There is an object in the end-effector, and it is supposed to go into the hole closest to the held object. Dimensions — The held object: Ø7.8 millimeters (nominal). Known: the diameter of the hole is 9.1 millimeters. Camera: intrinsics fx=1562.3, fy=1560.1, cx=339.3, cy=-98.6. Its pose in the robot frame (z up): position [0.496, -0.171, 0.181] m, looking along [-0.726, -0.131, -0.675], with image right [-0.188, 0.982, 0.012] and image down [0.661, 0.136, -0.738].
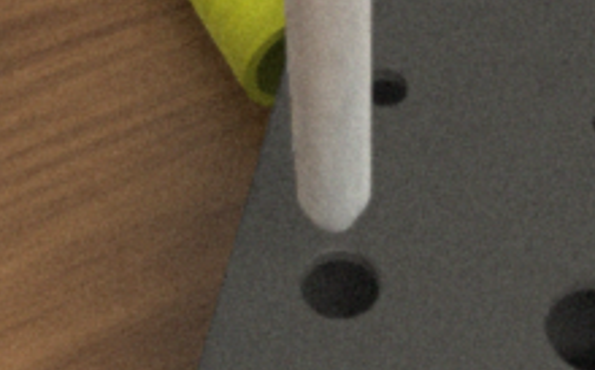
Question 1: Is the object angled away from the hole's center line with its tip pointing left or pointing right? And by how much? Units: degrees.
1 degree right
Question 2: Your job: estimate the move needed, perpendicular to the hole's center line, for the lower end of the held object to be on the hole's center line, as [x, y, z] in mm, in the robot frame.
[-0.1, 0.8, 0.0]
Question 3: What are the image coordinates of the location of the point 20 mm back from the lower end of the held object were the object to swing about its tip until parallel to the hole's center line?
(335, 90)
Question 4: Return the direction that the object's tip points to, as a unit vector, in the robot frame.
[-0.15, 0.00, -0.99]
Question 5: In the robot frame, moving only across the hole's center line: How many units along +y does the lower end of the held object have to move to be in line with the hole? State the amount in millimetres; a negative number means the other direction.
0.8
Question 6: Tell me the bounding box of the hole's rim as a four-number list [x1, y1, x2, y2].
[300, 249, 380, 317]
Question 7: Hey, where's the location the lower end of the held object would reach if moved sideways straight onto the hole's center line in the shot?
(341, 211)
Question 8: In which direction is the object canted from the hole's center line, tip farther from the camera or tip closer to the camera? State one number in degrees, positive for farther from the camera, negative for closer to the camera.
8
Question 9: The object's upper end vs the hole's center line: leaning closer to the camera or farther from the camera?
Closer
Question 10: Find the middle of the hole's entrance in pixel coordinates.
(340, 282)
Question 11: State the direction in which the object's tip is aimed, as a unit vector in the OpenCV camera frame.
[0.01, 0.63, 0.78]
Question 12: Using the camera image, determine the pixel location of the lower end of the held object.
(333, 211)
